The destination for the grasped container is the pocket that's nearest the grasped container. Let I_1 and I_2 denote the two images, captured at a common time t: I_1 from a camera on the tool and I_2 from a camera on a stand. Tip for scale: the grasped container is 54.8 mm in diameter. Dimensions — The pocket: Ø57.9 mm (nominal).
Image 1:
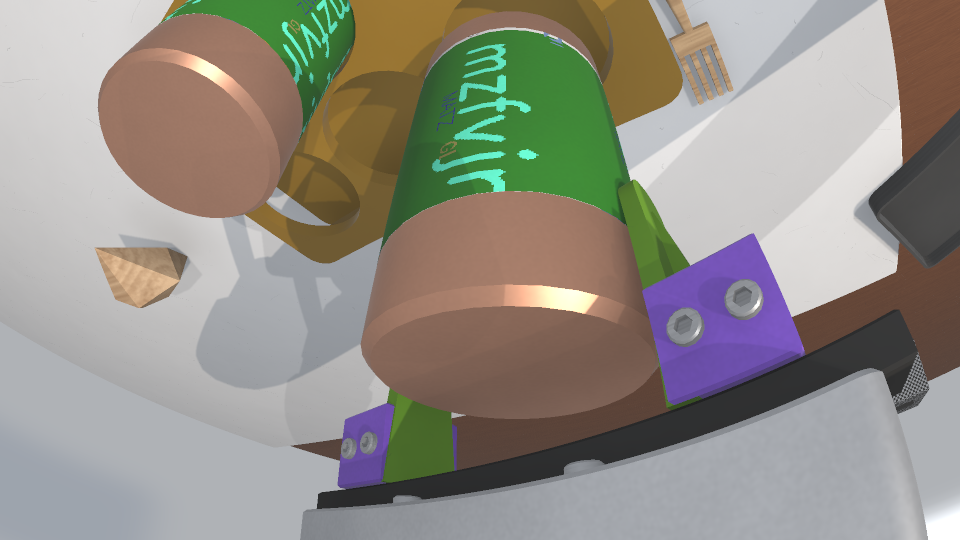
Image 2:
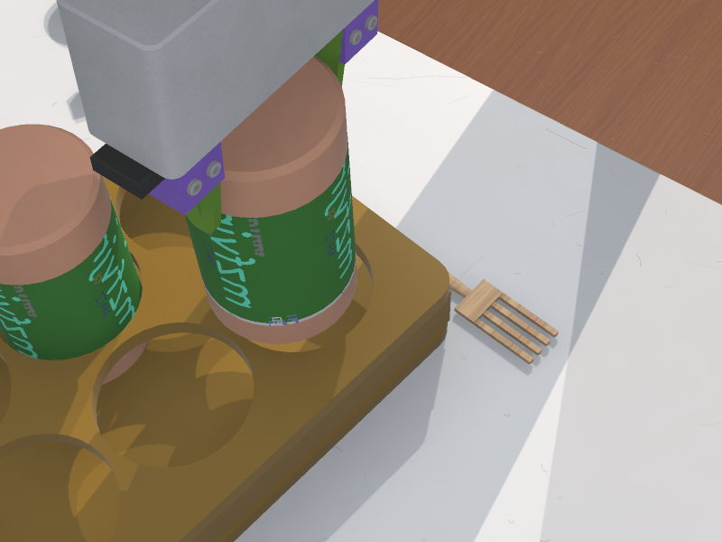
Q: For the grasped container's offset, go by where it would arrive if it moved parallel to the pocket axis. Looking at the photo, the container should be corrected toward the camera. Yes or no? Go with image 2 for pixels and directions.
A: No
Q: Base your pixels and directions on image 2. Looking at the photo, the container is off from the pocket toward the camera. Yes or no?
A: Yes
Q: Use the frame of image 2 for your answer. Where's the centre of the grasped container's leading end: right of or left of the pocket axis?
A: Left
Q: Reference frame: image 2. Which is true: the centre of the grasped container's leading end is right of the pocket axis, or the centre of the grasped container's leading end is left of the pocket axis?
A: Left
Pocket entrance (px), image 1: x=527, y=54
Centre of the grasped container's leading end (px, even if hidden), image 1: x=512, y=87
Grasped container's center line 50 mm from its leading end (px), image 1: x=513, y=196
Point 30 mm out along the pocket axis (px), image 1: x=532, y=100
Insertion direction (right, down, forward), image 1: [0.06, -0.82, 0.58]
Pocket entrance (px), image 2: x=296, y=285
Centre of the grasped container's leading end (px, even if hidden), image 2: x=282, y=281
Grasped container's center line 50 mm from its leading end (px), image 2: x=267, y=197
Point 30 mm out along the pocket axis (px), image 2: x=289, y=238
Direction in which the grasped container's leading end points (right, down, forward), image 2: [0.04, 0.55, 0.83]
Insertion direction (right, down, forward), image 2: [0.04, 0.55, 0.83]
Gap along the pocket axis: 13 mm
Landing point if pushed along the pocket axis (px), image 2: x=285, y=300
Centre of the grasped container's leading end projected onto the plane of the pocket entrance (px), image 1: x=511, y=68
